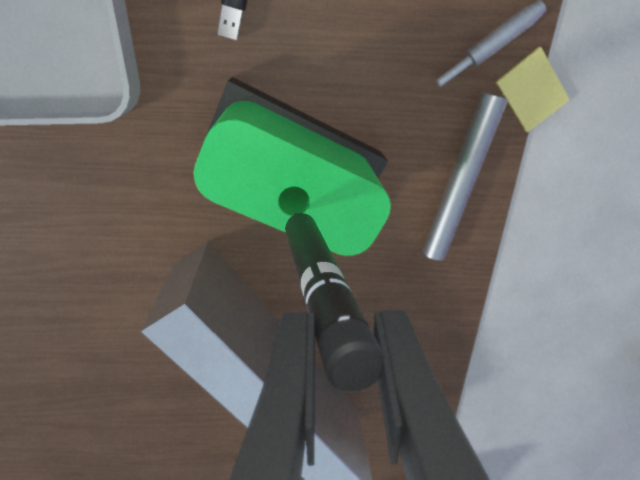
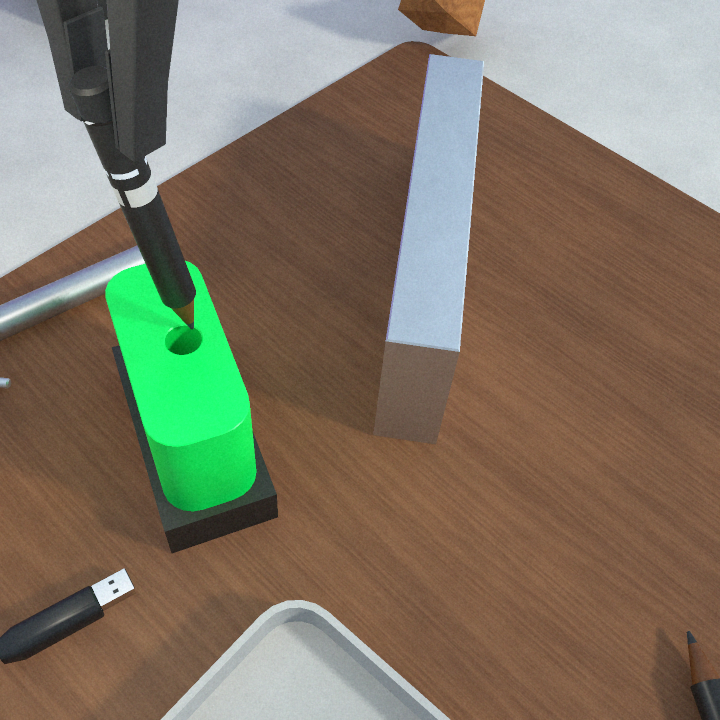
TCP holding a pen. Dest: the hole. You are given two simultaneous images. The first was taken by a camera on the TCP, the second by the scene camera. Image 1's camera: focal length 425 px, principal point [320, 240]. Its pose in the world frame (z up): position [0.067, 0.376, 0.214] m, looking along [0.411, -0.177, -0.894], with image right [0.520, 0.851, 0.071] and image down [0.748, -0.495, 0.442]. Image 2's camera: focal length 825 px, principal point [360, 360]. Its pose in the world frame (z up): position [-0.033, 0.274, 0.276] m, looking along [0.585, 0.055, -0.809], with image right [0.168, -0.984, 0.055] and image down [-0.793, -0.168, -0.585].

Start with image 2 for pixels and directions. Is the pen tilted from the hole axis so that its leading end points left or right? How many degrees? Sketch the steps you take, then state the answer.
Leading end at [192, 328]
50 mm back along its center line: [146, 216]
If it were straight, that would be at [172, 215]
The difference has a component of 25.1 px left
At about 3.74 px/mm, that's 25.1 / 3.74 = 6.7 mm
Its tail end leans asin(6.7 / 50) = 8° that way, so its leading end points right
Final answer: 8° right
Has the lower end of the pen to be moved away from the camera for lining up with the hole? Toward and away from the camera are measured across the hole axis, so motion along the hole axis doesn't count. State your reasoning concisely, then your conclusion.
Image 2: leading end at [192, 328], hole at [183, 339]
Image 1: leading end at [295, 213], hole at [294, 201]
Let g be the gap along the axis, d the offset away from image 2's camera, and s the offset to the right in image 2
s ≈ 3.5 mm
In image 2 it looks 3.0 mm out along the axis: 0.62 g + 0.79 d - 0.01 s = 3.0
In image 1 it looks 0.1 mm across the axis (right is positive): 0.82 d - 0.57 s = 0.1
Solving: g = 1.6 mm, d = 2.6 mm
Final answer: no
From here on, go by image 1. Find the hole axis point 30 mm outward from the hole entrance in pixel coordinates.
[295, 236]
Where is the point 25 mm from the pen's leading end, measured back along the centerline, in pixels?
[304, 236]
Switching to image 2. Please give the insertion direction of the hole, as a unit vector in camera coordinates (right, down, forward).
[-0.05, 0.59, 0.81]
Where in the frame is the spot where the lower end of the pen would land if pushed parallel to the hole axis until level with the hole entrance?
[192, 331]
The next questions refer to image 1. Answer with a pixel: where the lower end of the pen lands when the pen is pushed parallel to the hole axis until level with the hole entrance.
[295, 212]
